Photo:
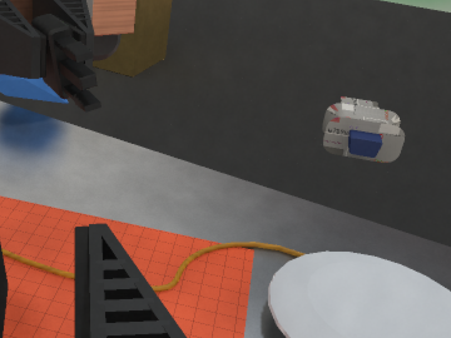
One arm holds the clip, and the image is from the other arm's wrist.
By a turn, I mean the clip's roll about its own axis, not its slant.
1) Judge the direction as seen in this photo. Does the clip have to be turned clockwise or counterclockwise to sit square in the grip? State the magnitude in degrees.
Clockwise, 13°
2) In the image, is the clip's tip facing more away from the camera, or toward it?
Toward
